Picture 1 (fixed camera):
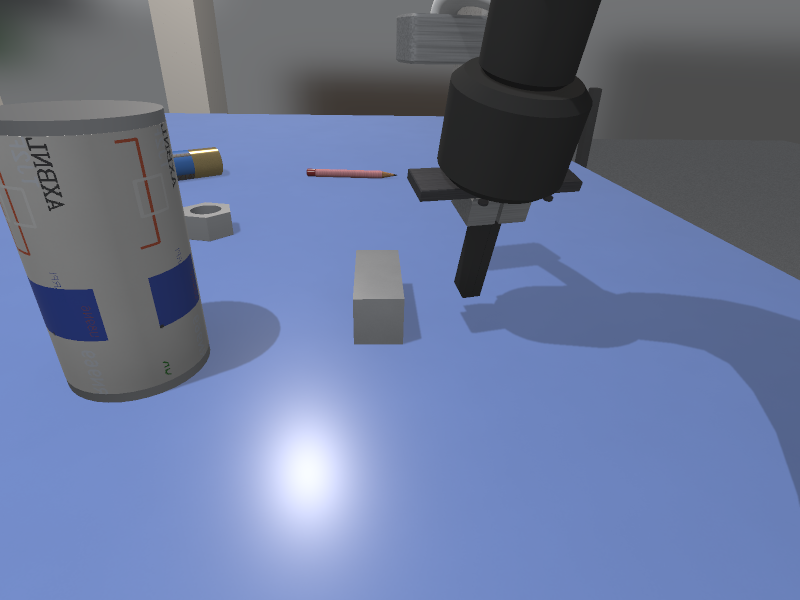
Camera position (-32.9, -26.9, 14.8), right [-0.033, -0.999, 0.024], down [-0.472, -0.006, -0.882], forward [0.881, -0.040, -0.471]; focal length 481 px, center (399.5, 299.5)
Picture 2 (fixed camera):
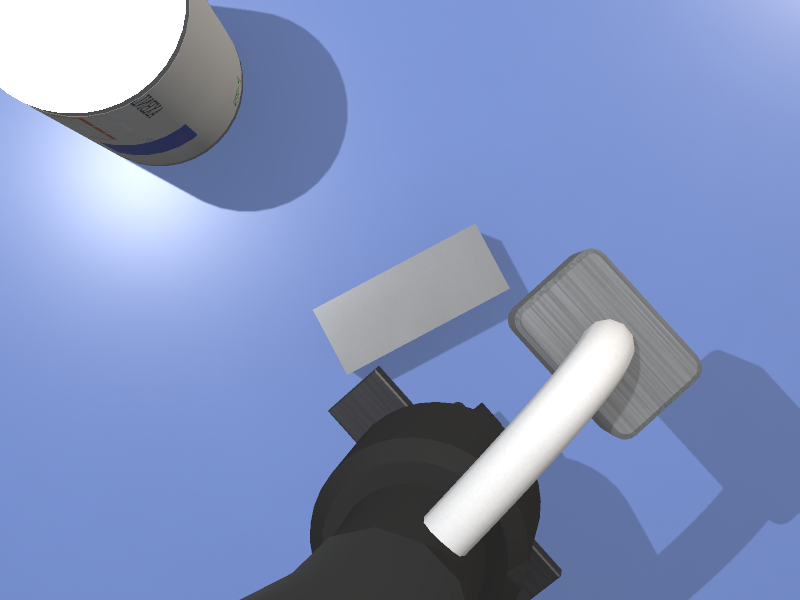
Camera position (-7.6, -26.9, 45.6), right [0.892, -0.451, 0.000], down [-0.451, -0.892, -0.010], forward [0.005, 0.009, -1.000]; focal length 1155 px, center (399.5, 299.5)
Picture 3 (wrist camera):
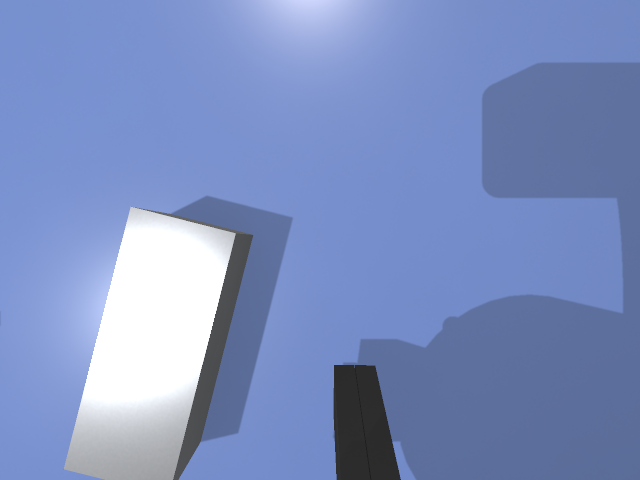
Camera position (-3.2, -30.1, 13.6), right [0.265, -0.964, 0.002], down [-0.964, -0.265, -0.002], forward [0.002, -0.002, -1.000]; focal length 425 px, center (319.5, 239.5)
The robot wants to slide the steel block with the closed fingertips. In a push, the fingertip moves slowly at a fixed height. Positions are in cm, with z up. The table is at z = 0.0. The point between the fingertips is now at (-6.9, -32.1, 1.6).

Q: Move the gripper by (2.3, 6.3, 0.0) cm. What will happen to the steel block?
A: It slides, and turns counterclockwise by about 40° (seen from above).

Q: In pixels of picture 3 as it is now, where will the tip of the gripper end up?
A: (158, 246)

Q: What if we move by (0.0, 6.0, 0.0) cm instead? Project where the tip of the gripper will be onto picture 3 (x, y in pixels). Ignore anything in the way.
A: (149, 329)

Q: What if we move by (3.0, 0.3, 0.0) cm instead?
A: (371, 280)
